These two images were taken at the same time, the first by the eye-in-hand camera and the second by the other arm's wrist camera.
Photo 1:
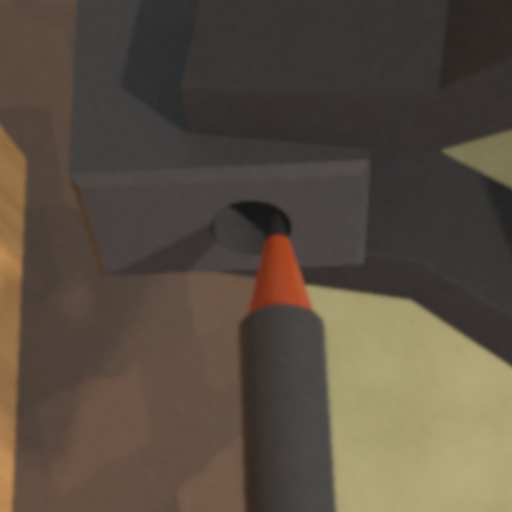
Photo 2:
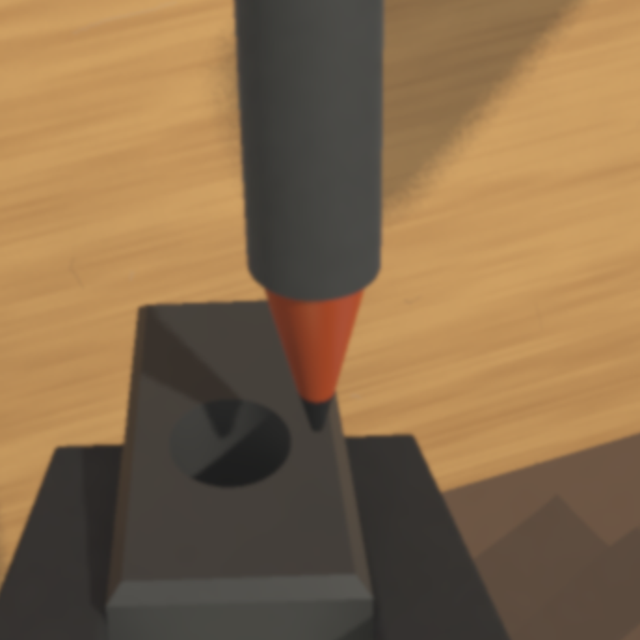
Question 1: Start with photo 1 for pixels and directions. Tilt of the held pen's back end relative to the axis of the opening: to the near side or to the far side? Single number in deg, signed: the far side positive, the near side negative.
1

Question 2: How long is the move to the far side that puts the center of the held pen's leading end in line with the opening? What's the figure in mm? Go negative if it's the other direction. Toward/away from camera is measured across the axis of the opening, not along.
7

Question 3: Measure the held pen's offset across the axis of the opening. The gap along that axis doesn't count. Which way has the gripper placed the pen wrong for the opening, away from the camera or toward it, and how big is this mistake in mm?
Toward the camera, 7 mm.

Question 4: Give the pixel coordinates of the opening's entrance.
(251, 228)

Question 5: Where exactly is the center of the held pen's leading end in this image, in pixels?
(275, 216)

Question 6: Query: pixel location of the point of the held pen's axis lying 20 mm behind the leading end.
(283, 375)

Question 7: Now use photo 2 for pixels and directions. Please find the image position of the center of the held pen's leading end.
(317, 427)

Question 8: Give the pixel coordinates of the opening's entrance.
(229, 440)

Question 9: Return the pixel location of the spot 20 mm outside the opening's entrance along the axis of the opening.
(219, 216)

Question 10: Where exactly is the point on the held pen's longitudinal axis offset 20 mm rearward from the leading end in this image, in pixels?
(312, 189)

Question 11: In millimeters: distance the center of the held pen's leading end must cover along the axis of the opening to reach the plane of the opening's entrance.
4 mm

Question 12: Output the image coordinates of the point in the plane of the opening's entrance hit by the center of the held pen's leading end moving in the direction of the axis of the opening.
(317, 467)

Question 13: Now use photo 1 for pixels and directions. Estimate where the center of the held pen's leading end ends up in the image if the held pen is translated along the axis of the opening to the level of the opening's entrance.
(274, 188)
